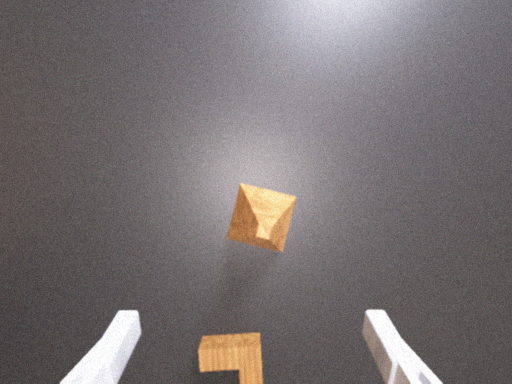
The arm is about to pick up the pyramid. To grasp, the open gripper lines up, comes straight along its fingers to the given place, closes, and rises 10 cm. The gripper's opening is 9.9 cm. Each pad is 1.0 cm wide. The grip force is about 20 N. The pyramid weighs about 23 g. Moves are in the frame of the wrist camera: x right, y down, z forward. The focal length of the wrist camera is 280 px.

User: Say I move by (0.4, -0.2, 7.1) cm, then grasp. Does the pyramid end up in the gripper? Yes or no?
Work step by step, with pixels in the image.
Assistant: Open fingertips: (187, 272) and (329, 272)
Their height above the table: 1.9 cm
Way in: clear.
Between the pads: nothing. They close 1.5 cm to the side of it.
Answer: No

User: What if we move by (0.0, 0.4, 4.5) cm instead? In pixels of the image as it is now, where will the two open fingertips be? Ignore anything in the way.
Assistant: (171, 294) and (334, 294)

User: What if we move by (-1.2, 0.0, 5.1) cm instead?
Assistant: (154, 283) and (312, 284)

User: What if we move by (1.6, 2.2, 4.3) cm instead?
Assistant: (197, 325) and (362, 325)

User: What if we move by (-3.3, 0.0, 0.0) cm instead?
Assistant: (65, 322) and (289, 321)

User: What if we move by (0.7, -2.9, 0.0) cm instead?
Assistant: (156, 256) and (380, 257)

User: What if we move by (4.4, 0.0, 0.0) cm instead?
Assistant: (239, 322) and (461, 321)

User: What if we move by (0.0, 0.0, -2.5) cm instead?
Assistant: (110, 355) and (390, 355)
